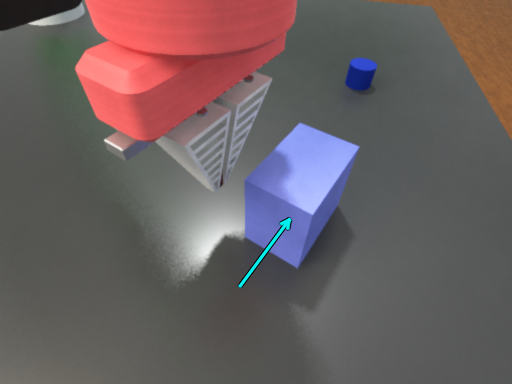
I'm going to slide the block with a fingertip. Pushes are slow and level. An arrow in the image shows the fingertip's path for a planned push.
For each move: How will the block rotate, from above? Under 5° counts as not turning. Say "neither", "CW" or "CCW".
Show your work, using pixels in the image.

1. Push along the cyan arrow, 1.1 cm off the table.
Center of mass: (298, 194)
Path: (240, 286) to (289, 219)
The line of the push goes through the center of mass.
That leaves almost no lever to turn it.
Answer: neither
